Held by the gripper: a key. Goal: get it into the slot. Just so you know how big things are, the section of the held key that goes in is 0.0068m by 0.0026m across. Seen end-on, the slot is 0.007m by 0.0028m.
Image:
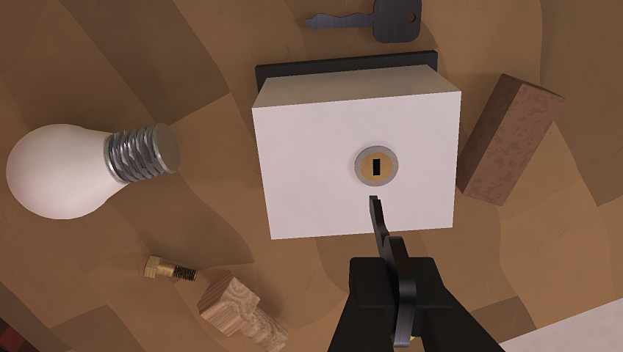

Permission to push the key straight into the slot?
Not yet. Tilt the key's back end 3 degrees towards the camera, pivoting on its tip. Turn it 5 degrees counterclockwise, as seen from its back end. Shift the key 4.3 mm right and 1.6 mm away from the camera. Then push it straight in.

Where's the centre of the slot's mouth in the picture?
(376, 167)

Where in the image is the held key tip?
(373, 198)

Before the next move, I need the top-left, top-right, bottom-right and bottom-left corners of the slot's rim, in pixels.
(372, 159), (380, 158), (380, 174), (373, 175)

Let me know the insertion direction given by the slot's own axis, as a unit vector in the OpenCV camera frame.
[0.01, -0.42, 0.91]

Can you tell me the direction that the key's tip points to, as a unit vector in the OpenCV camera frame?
[0.00, -0.47, 0.88]

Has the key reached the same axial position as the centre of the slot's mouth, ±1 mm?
No

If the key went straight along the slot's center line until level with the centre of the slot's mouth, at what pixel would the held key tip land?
(364, 166)
